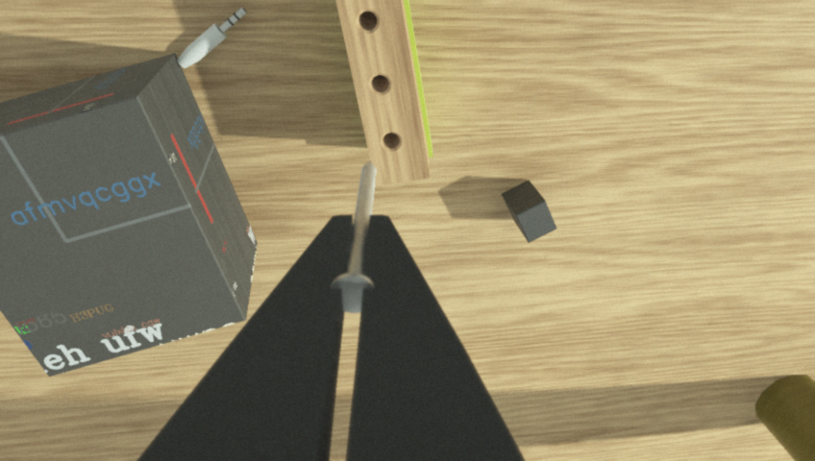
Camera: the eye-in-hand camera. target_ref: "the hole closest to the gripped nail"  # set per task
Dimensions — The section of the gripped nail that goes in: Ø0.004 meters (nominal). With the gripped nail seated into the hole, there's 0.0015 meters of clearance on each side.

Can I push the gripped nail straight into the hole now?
Yes. It's lined up and straight, so guide it straight in.

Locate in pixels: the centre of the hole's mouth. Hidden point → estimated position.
[380, 84]

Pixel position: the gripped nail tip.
[370, 161]

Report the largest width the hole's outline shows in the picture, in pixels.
18 px

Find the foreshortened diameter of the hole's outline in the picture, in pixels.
18 px

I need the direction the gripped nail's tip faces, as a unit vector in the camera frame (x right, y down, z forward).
[0.00, -0.51, 0.86]

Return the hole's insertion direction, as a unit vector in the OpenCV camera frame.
[0.00, -0.50, 0.87]

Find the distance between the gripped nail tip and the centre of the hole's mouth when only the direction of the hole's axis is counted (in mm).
73.6 mm

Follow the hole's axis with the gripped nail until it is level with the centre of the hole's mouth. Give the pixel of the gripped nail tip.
[380, 85]

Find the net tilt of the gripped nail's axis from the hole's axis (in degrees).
1 deg
